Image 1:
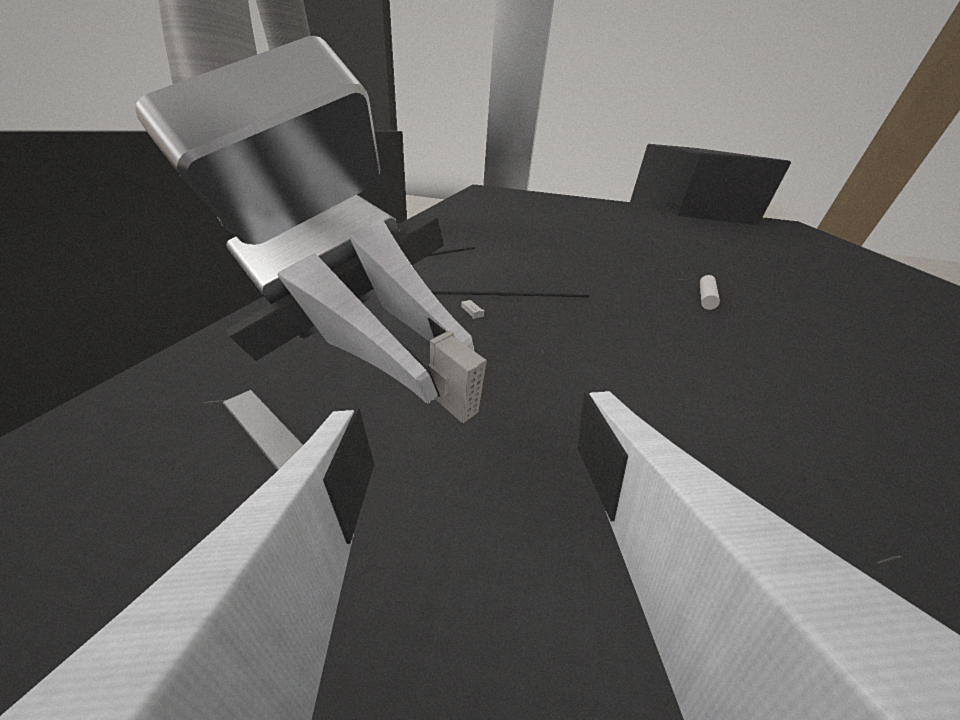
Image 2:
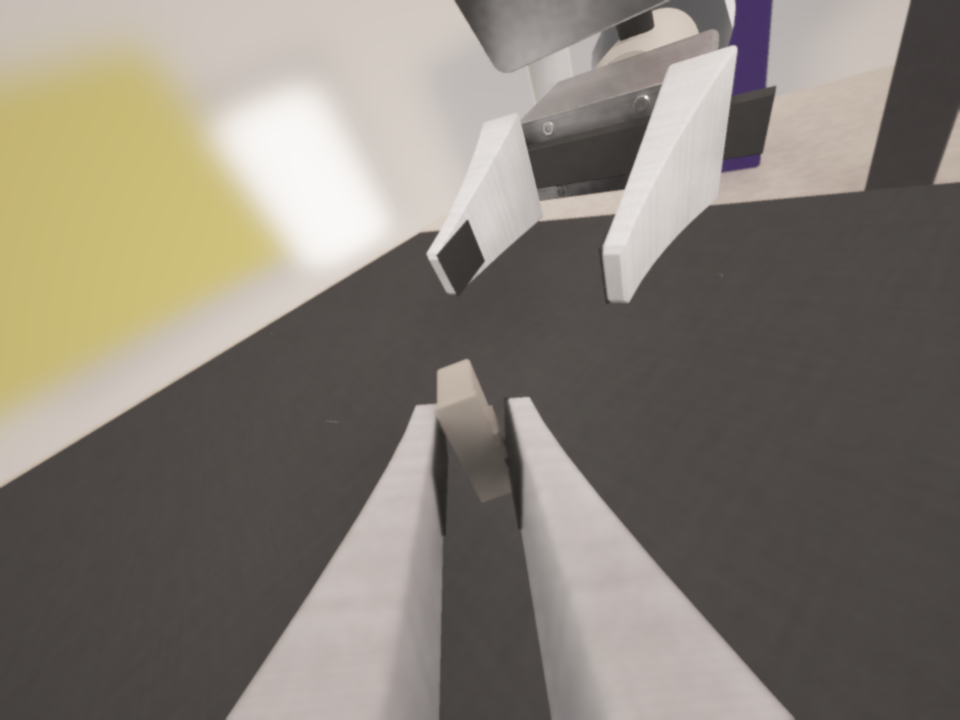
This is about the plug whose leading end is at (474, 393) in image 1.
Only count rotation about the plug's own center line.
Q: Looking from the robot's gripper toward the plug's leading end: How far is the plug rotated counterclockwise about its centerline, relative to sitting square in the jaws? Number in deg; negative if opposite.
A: 17

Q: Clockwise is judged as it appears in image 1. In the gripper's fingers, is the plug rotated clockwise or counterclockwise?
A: Clockwise

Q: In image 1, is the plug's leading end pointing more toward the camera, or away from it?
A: Toward
